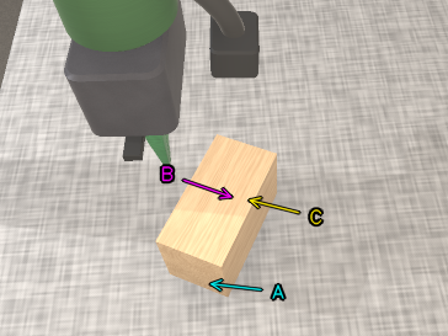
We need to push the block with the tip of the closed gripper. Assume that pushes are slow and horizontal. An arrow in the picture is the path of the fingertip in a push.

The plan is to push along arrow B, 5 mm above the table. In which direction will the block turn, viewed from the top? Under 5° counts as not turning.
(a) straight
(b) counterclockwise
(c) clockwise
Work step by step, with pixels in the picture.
The push goes from (183, 180) to (230, 196).
In the picture, it goes mostly right.
The center of mass is at (222, 214). Projected to the push's height, it's at (225, 229).
The push's line passes above the center of mass.
Pushing right, above the center of mass, turns it clockwise.
Answer: c
